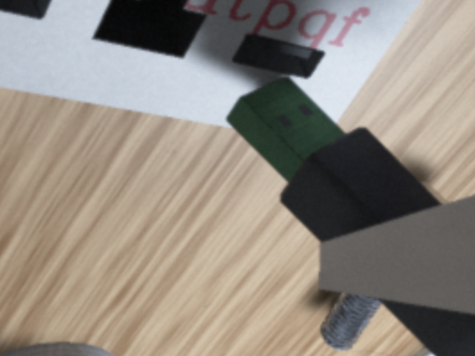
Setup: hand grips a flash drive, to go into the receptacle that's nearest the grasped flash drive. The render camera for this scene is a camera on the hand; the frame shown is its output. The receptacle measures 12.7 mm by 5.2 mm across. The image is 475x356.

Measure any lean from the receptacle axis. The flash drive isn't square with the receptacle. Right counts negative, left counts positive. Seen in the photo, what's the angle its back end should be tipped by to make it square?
20°
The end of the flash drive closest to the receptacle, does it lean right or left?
It leans left.
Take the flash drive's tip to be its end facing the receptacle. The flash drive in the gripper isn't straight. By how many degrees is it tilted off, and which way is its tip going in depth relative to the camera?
26°, tip toward the camera
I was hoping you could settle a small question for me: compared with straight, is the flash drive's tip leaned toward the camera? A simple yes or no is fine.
Yes
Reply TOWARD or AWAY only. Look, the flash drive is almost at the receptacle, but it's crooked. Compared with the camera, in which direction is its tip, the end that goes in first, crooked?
TOWARD
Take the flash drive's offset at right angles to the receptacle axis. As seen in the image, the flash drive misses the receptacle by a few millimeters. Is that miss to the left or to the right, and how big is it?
To the left, 5 mm
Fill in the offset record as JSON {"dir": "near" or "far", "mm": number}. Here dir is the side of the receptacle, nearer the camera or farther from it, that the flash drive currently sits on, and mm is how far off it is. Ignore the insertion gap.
{"dir": "far", "mm": 1}
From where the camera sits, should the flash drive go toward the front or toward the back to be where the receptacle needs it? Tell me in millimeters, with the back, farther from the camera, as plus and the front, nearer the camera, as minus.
-1 mm
